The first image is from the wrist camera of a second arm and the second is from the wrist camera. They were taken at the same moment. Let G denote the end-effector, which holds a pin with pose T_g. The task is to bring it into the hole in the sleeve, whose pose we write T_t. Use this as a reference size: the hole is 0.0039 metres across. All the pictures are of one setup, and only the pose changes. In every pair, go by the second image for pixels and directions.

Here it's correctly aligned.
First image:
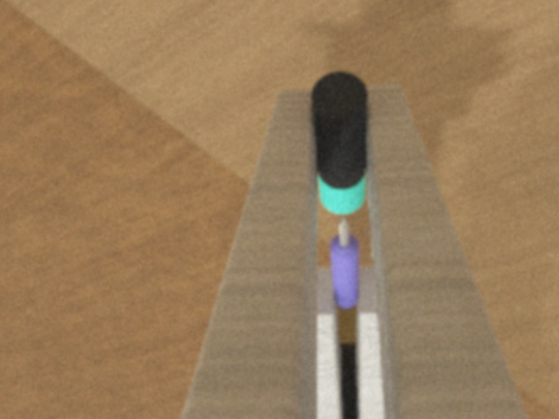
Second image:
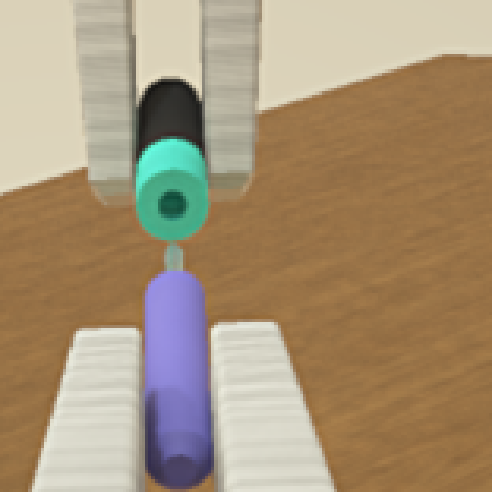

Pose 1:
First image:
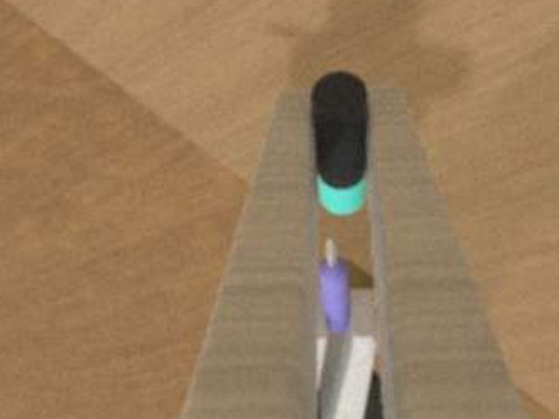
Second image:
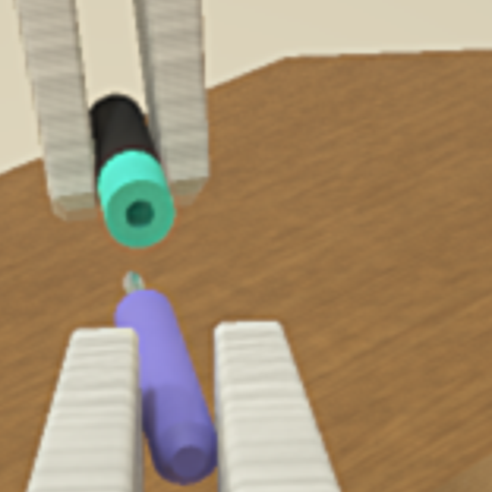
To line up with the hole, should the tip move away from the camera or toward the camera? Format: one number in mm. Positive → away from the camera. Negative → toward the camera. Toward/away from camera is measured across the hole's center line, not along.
1
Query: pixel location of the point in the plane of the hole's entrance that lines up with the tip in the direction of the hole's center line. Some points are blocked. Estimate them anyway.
x=114, y=210
